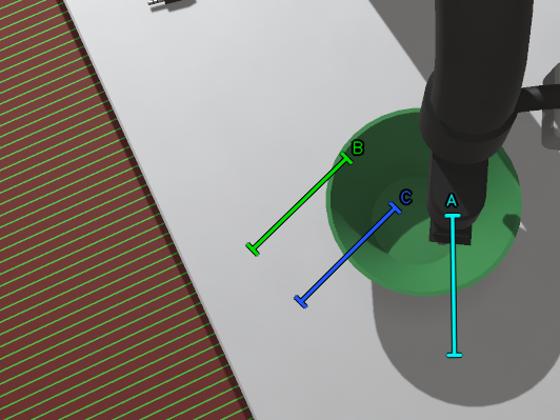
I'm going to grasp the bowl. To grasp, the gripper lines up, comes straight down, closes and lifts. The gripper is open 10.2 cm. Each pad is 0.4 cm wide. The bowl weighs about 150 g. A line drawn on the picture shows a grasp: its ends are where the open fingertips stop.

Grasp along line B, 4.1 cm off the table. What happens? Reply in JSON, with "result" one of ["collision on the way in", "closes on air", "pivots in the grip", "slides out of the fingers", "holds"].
{"result": "collision on the way in"}
